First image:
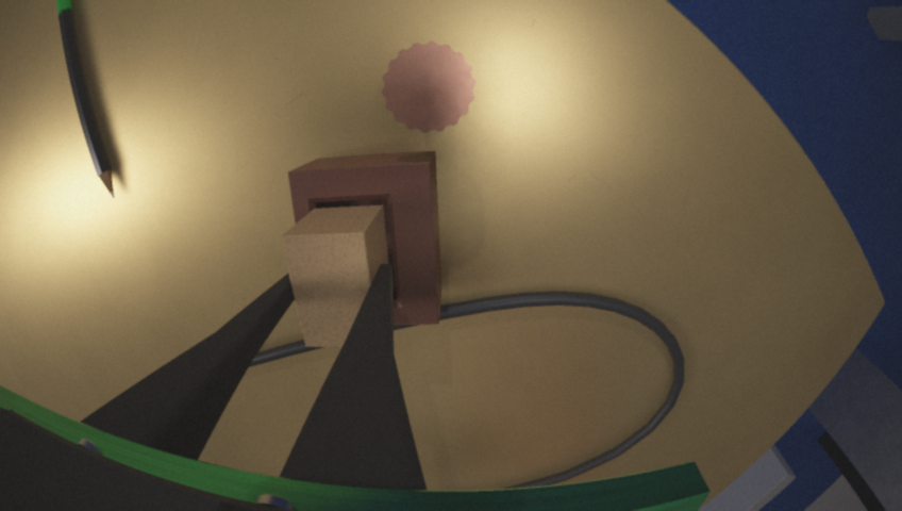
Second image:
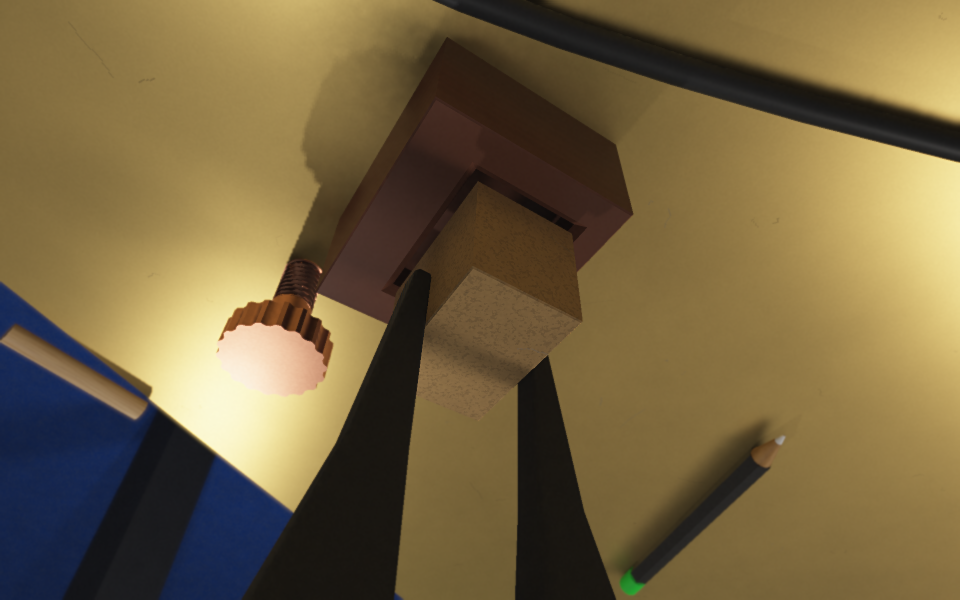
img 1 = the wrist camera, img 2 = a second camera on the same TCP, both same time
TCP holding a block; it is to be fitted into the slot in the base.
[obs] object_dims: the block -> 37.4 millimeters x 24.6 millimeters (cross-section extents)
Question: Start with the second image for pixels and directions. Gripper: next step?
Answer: It's lined up and straight, so push it straight in.
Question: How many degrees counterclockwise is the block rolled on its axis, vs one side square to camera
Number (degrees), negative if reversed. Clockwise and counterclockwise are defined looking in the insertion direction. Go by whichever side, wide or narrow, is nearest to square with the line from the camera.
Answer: -30
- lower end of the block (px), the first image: (354, 257)
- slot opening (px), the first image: (355, 254)
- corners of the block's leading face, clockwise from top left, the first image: (314, 208), (383, 204), (393, 303), (330, 303)
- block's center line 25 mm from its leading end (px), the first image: (334, 289)
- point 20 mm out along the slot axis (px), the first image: (340, 278)
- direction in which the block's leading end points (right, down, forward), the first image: [0.02, -0.38, 0.93]
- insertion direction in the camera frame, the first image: [0.02, -0.38, 0.93]
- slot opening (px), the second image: (479, 260)
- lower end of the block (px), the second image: (480, 263)
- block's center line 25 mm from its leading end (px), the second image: (476, 340)
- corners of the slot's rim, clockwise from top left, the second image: (475, 173), (574, 229), (482, 331), (391, 289)
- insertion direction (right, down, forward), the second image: [0.03, -0.67, 0.74]
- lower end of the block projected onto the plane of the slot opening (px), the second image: (480, 259)
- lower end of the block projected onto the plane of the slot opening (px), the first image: (355, 256)
